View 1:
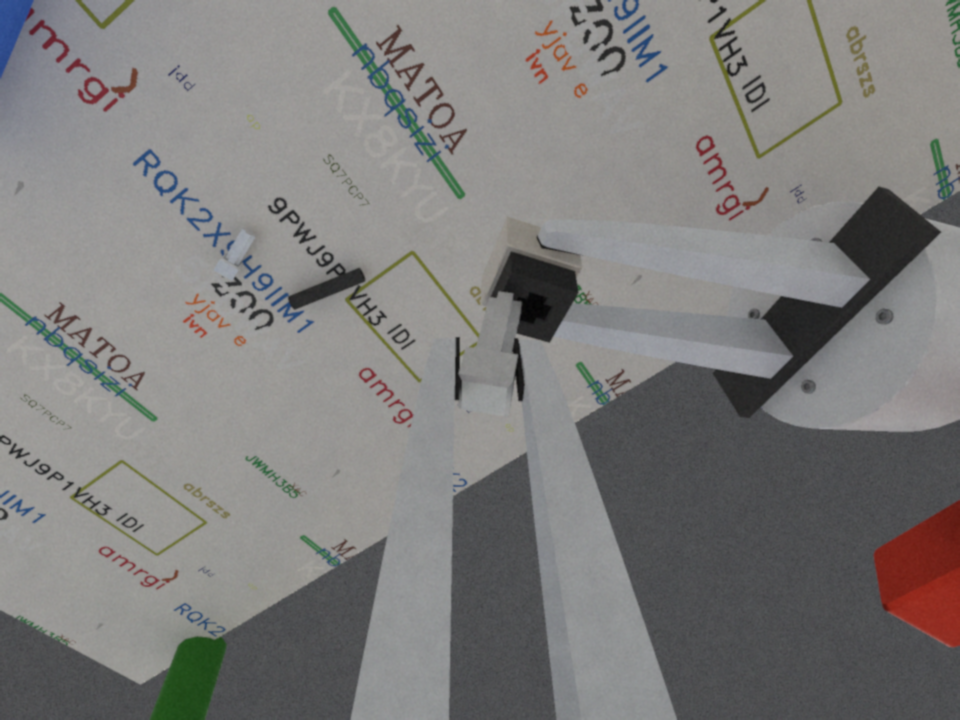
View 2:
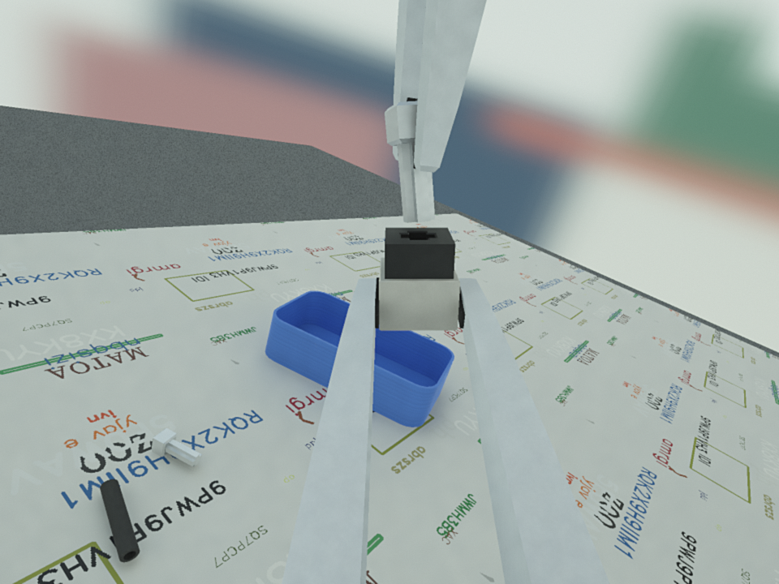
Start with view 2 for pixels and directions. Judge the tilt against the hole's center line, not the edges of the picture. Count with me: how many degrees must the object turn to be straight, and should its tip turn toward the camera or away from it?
7 degrees, away from the camera.
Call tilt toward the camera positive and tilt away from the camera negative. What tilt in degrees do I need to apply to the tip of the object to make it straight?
-7°
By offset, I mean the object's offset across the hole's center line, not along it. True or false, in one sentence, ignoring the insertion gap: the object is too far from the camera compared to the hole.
True, it is too far from the camera.
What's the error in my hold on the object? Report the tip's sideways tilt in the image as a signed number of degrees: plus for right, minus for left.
6°
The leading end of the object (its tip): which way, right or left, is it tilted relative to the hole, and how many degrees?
Right, 6°
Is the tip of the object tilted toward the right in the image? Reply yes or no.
yes
